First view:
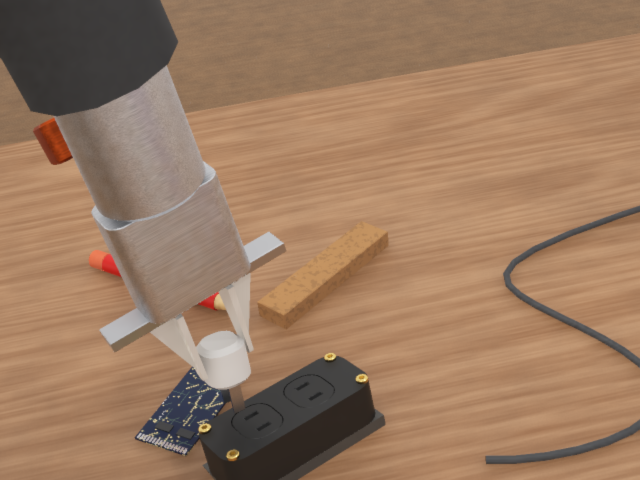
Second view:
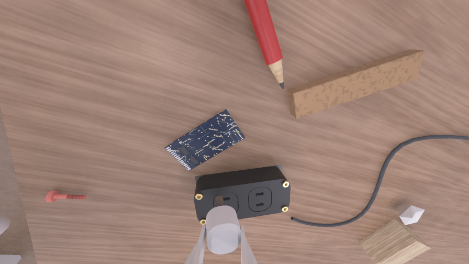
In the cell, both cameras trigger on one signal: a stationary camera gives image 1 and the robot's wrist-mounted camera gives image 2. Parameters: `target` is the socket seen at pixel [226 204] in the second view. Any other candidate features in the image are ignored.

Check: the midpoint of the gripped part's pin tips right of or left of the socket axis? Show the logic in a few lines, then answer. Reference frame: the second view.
Tip at (219, 203), socket at (226, 204)
Gap along the axis ≈ 7.7 mm
Pushed straight in, it lands at (218, 196)
Its miss has a component of 6.6 px left
Scale that way ≈ 1.07 px/mm
Offset = 6.6 / 1.07 = 6.2 mm
Answer: Left
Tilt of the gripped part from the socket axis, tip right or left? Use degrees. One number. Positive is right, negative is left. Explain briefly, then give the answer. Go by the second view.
Tip at (219, 203)
30 mm back along its center line: (223, 230)
If it were straight, that would be at (220, 233)
The difference has a component of 2.7 px right
At about 1.42 px/mm, that's 2.7 / 1.42 = 1.9 mm
Its rear end leans asin(1.9 / 30) = 4° that way, so its tip points left
Answer: -4
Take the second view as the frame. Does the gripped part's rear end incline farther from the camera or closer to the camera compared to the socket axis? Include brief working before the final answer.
If it were straight, the gripped part would be seen about 42° from end-on
It's seen about 38° from end-on
Its rear end leans 42 - 38 = 4° closer to the camera, so its tip points farther from the camera
Answer: Closer
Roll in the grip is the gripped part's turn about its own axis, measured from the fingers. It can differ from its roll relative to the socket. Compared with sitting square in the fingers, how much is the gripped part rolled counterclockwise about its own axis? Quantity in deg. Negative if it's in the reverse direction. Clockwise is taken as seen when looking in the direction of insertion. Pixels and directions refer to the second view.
1
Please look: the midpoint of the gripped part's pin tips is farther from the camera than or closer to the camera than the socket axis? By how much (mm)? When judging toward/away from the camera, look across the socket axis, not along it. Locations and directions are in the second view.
Closer, 9.8 mm
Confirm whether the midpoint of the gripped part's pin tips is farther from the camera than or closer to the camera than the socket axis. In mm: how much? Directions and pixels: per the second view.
Closer, 9.8 mm
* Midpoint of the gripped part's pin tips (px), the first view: (234, 406)
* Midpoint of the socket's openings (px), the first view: (257, 420)
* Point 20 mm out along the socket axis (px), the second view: (227, 222)
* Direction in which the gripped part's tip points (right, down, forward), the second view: [-0.18, -0.25, 0.95]
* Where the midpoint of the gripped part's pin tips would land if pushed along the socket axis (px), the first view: (238, 417)
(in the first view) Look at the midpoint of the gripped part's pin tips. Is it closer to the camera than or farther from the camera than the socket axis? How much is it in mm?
Farther, 7.2 mm
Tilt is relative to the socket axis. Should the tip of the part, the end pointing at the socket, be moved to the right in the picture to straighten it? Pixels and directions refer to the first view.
Yes
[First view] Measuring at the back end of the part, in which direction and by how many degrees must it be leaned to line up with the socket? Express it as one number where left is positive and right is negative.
+2°
